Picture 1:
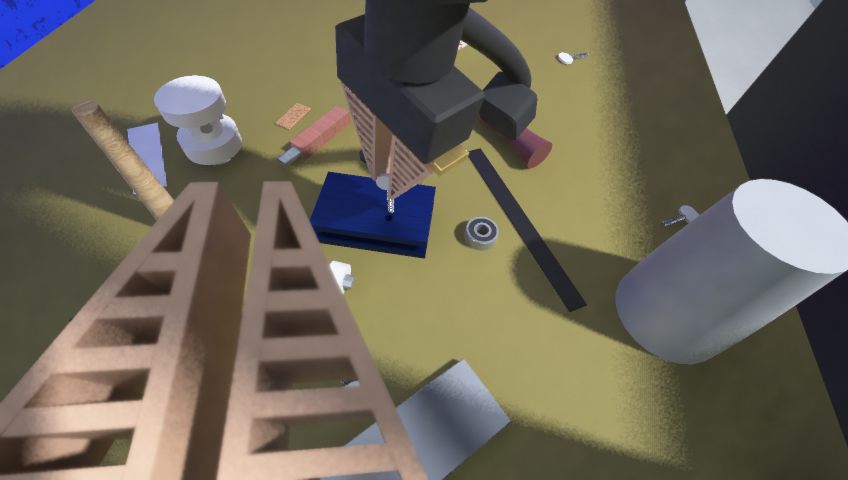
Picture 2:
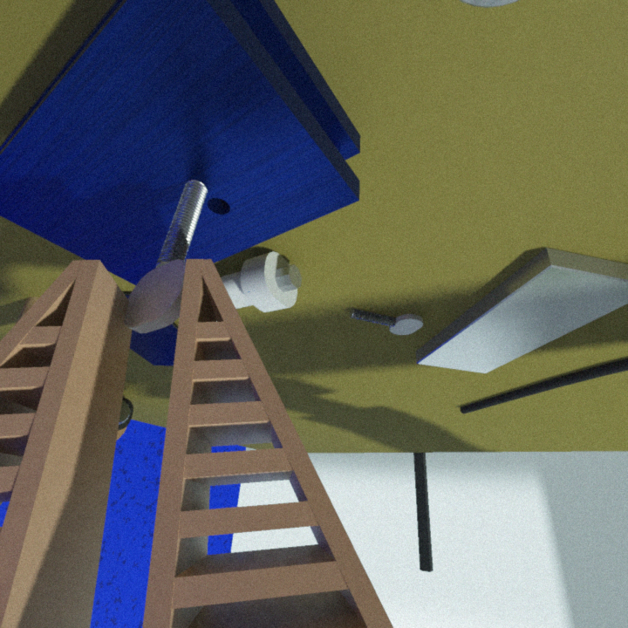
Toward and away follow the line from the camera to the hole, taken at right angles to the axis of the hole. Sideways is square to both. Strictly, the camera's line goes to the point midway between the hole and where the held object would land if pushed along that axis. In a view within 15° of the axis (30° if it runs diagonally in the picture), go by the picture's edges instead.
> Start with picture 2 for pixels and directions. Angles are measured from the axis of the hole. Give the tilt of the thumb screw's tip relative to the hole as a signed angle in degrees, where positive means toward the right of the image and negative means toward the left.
+1.8°
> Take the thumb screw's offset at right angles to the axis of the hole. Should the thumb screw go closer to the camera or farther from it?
Farther
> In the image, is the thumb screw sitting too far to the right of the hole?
No
